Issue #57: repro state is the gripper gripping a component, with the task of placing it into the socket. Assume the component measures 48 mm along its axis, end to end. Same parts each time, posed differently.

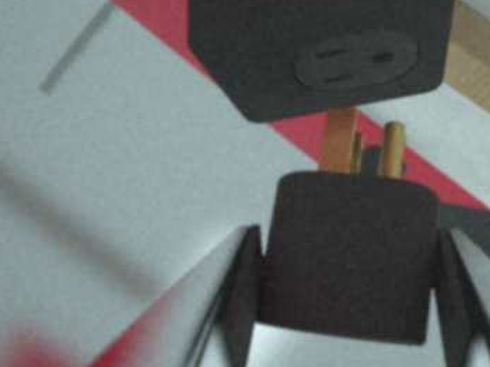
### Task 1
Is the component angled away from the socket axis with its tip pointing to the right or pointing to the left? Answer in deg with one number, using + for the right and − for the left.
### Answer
16
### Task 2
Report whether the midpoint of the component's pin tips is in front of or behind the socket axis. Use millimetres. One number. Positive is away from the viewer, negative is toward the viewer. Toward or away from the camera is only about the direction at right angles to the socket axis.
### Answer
4.9

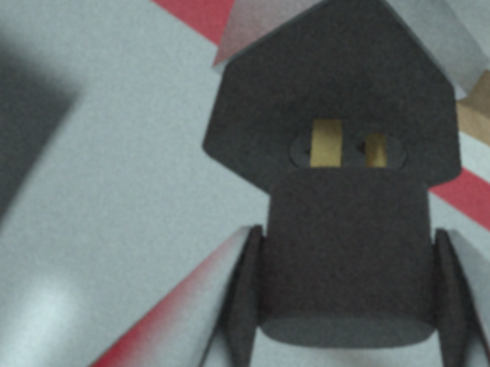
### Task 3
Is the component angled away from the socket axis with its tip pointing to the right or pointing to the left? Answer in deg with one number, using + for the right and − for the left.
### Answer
-2
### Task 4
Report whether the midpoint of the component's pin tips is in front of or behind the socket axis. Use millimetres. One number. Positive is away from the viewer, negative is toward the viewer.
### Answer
-9.0
